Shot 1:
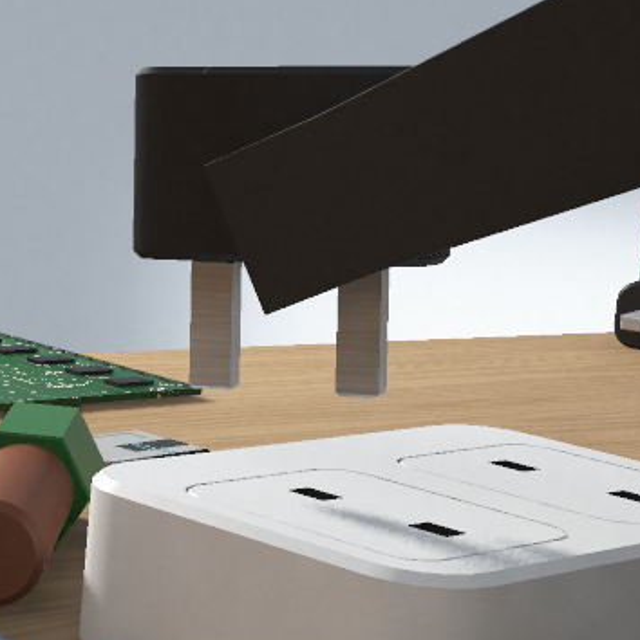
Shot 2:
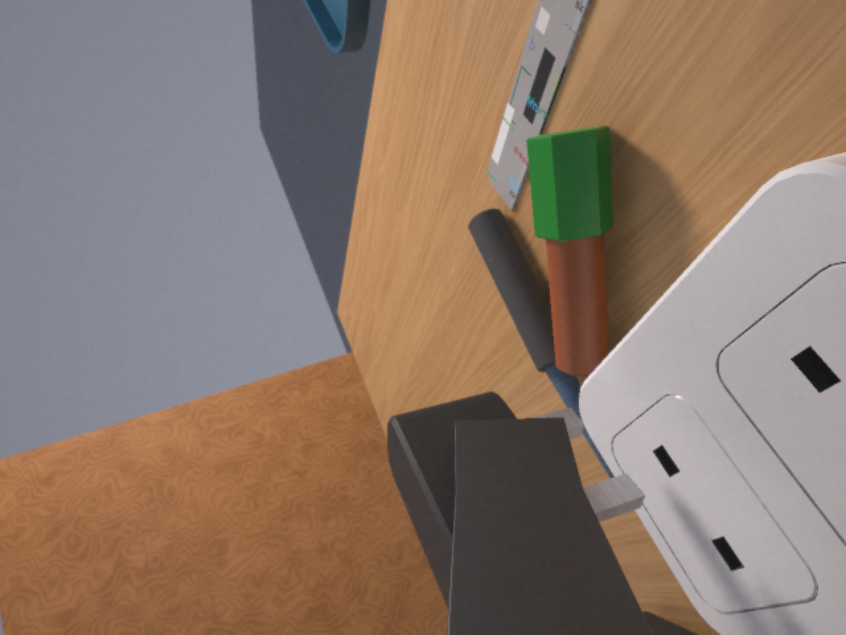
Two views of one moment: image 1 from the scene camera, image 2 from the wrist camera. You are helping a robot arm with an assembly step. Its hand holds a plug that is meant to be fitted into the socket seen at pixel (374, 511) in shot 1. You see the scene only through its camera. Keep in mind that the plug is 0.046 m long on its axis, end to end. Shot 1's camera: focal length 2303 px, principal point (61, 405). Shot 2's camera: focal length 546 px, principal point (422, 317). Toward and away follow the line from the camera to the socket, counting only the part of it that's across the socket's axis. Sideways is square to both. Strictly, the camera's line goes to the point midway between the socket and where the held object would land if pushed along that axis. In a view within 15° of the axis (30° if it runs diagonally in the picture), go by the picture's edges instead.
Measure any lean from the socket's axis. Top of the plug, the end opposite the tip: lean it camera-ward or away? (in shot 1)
Camera-ward

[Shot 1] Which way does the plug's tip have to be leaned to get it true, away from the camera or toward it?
Away

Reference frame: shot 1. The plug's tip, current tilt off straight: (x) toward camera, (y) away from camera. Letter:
x

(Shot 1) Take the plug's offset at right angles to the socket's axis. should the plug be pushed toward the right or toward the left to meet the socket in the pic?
toward the right

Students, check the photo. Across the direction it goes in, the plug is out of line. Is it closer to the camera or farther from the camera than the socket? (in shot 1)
Farther

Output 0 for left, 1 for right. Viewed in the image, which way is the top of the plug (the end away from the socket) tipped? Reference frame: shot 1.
0

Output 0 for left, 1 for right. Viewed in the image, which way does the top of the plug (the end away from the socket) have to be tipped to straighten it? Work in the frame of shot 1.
1
